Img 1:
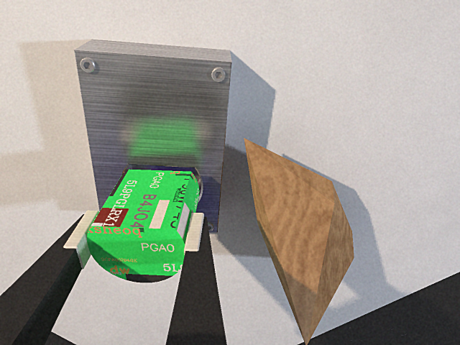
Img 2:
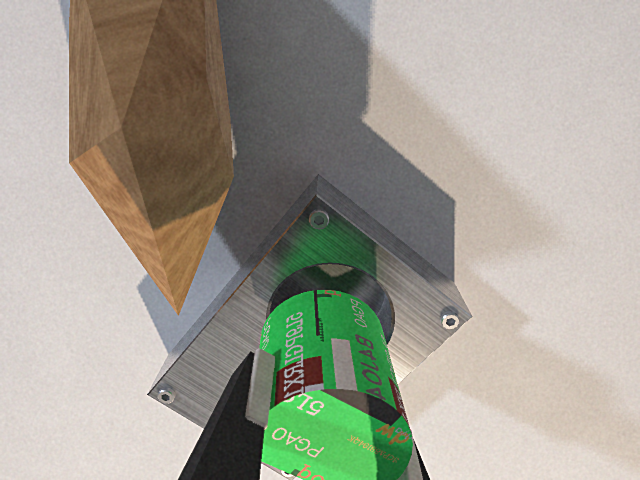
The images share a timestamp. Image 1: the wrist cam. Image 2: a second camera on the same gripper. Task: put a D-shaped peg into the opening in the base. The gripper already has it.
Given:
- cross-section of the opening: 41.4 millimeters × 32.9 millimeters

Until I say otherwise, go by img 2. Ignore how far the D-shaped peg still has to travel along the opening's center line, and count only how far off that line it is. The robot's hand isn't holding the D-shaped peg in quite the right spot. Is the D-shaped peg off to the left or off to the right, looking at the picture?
It's off to the left.
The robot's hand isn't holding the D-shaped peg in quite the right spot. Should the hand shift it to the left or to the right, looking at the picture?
It should shift it to the right.
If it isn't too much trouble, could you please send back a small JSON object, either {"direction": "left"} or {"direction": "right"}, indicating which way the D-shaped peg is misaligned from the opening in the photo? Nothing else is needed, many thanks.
{"direction": "left"}
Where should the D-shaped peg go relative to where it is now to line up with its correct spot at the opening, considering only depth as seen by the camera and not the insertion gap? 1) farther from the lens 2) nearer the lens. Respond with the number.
2
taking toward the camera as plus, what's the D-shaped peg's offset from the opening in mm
-3 mm
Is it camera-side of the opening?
No.
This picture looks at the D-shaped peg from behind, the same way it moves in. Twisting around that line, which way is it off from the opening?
Counterclockwise.
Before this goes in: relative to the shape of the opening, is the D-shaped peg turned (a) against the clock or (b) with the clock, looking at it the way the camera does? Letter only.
a
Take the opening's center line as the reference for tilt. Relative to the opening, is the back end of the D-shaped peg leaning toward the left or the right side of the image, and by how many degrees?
Toward the right side, 3.6 degrees
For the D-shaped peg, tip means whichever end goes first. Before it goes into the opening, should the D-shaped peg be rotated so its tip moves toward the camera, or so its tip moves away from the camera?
It should be rotated so its tip moves away from the camera.
